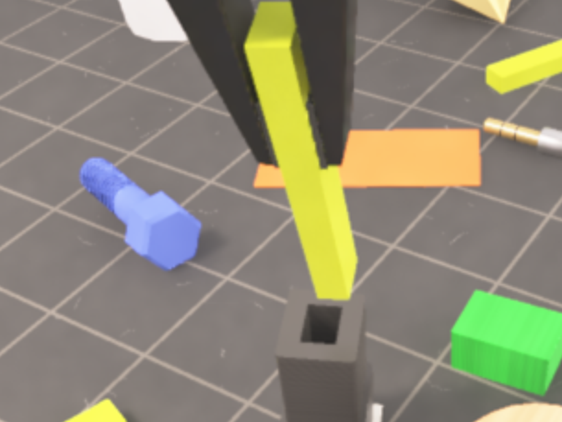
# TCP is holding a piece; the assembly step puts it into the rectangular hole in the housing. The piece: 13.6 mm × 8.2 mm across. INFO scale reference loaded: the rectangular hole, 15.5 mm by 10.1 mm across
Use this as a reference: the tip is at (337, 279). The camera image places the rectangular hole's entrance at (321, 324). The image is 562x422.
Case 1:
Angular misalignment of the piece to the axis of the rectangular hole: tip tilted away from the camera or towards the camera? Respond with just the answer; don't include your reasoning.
Away
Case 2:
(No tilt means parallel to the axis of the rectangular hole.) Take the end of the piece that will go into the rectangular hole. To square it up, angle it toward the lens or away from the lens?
Toward the lens
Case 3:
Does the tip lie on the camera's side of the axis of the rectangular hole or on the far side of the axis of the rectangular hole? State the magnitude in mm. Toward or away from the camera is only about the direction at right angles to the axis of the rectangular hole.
2 mm to the camera's side
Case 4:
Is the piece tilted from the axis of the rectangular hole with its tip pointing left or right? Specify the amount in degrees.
8° right
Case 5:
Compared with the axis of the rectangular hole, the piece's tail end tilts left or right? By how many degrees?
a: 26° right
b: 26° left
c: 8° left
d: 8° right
c
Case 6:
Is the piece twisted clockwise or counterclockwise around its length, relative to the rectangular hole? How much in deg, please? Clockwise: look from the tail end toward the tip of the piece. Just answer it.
3° clockwise
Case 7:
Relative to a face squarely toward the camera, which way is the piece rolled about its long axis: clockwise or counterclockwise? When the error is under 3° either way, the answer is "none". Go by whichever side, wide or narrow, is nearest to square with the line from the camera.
Clockwise
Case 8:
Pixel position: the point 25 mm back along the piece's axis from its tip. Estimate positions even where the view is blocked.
(319, 204)
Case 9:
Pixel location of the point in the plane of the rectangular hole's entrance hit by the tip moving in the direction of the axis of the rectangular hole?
(340, 327)
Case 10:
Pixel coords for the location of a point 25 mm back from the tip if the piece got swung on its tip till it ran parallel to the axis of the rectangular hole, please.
(332, 195)
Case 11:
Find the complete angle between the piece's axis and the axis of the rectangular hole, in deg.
10
